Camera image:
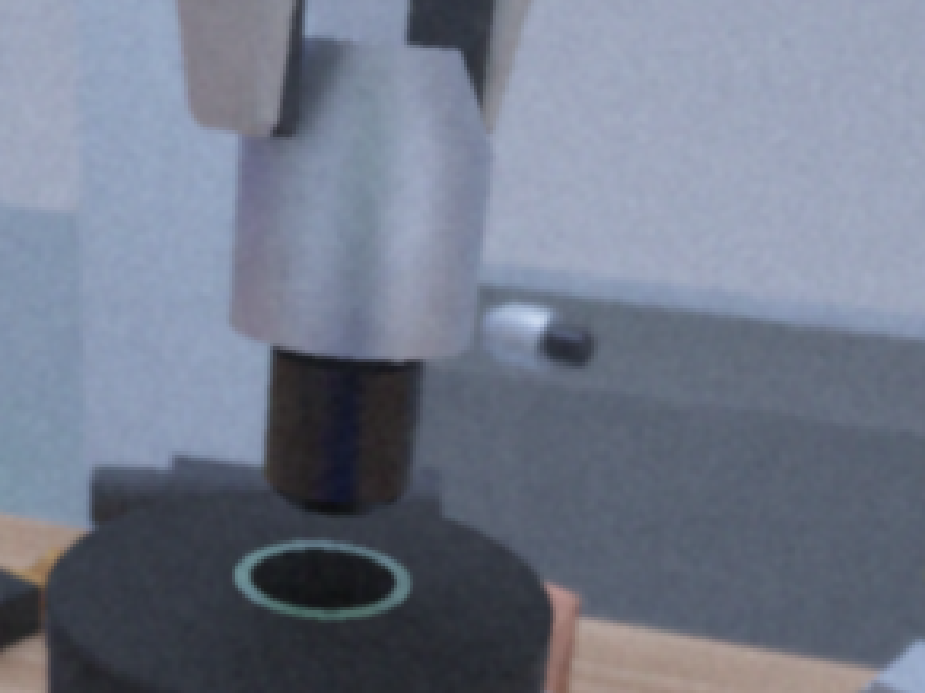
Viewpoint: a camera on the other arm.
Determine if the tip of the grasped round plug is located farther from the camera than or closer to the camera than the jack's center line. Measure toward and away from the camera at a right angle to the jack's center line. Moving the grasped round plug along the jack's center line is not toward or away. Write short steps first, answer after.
Lower end at (335, 499), jack at (323, 578)
Gap along the axis ≈ 8.7 mm
Pushed straight in, it lands at (329, 594)
Its miss has a component of 15.3 px closer to the camera
Scale that way ≈ 5.04 px/mm
Offset = 15.3 / 5.04 = 3.0 mm
Answer: closer
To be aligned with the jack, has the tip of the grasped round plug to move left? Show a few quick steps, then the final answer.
Lower end at (335, 499), jack at (323, 578)
Gap along the axis ≈ 8.7 mm
Pushed straight in, it lands at (329, 594)
Its miss has a component of 7.2 px right
Scale that way ≈ 11.64 px/mm
Offset = 7.2 / 11.64 = 0.6 mm
Answer: yes
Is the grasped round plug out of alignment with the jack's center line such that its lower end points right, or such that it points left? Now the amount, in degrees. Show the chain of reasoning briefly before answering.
Lower end at (335, 499)
30 mm back along its center line: (368, 118)
If it were straight, that would be at (358, 120)
The difference has a component of 10.1 px right
At about 13.53 px/mm, that's 10.1 / 13.53 = 0.7 mm
Its tail end leans asin(0.7 / 30) = 1° that way, so its lower end points left
Answer: 1° left
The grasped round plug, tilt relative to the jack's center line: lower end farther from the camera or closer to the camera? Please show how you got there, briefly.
Lower end at (335, 499)
30 mm back along its center line: (368, 118)
If it were straight, that would be at (358, 120)
The difference has a component of 2.9 px farther from the camera
At about 1.61 px/mm, that's 2.9 / 1.61 = 1.8 mm
Its tail end leans asin(1.8 / 30) = 3° that way, so its lower end points closer to the camera
Answer: closer
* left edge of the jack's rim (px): (248, 573)
